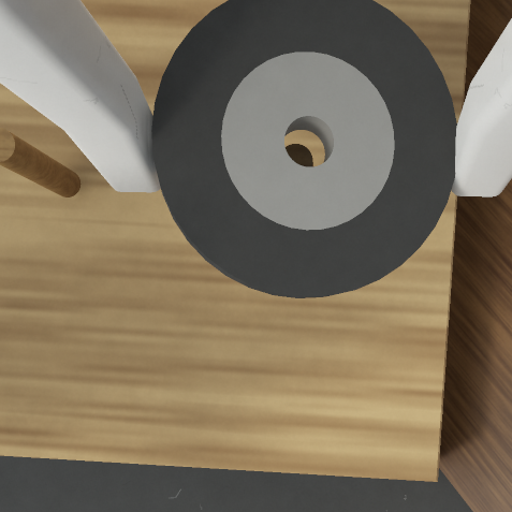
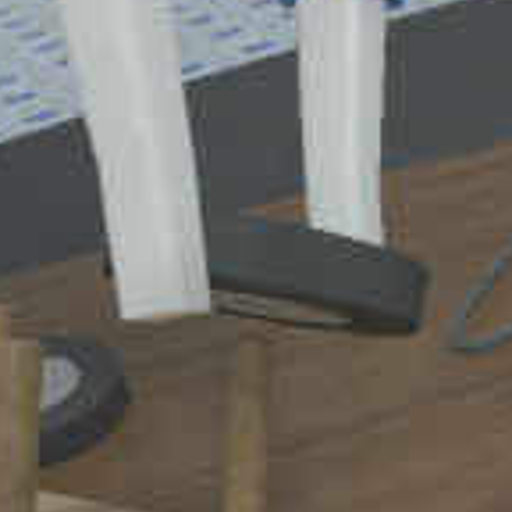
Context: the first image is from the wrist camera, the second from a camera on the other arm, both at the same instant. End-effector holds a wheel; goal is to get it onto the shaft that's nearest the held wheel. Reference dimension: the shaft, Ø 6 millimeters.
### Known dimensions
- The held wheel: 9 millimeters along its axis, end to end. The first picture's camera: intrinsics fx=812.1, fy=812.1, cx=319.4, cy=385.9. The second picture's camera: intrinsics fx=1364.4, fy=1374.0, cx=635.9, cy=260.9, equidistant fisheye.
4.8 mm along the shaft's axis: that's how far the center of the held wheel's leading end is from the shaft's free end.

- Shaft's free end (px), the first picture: (295, 161)
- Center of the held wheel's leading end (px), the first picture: (301, 153)
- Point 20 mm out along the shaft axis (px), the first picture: (289, 132)
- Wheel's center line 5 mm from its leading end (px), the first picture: (305, 147)
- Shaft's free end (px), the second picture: (254, 339)
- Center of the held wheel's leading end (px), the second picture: (260, 306)
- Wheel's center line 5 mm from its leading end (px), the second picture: (265, 273)
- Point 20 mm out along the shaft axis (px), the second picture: (266, 202)
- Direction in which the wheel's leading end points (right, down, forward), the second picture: [-0.14, 0.98, -0.17]
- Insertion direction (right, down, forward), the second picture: [-0.09, 1.00, -0.02]
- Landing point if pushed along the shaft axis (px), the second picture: (257, 339)
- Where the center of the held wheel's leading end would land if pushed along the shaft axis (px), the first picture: (302, 159)
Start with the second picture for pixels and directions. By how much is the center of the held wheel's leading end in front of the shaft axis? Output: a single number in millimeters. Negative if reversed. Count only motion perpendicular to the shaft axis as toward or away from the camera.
-1
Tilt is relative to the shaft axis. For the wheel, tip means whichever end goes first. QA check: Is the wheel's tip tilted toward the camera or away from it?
The tip is tilted 8° toward the camera.
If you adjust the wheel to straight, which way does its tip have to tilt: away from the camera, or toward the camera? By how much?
Away from the camera, 8 degrees
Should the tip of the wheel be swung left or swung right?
It should be swung right.
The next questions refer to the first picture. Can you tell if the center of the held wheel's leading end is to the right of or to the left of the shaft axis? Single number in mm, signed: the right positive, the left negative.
1
